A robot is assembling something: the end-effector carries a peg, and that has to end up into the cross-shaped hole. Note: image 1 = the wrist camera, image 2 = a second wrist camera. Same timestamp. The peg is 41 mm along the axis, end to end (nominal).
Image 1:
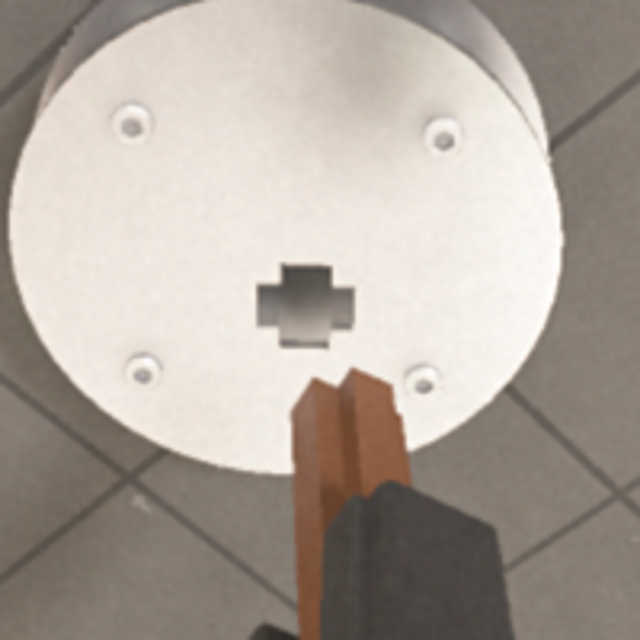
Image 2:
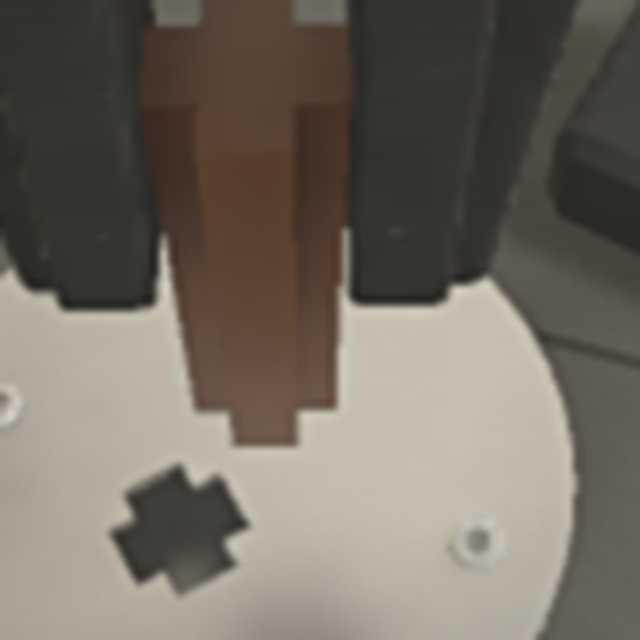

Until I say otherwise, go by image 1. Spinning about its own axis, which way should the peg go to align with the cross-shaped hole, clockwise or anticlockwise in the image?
It should go anticlockwise.
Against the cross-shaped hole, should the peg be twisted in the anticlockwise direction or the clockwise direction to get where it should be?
anticlockwise
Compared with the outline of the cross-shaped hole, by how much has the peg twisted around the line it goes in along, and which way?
Clockwise, 27°.
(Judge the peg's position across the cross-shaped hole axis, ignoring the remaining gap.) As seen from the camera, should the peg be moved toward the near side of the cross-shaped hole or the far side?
far
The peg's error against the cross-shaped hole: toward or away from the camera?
Toward
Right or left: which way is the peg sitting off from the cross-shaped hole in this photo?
right
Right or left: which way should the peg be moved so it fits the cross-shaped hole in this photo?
left
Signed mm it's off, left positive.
-4.7 mm
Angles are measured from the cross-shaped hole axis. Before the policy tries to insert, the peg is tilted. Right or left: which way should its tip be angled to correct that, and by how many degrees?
Right, 3 degrees
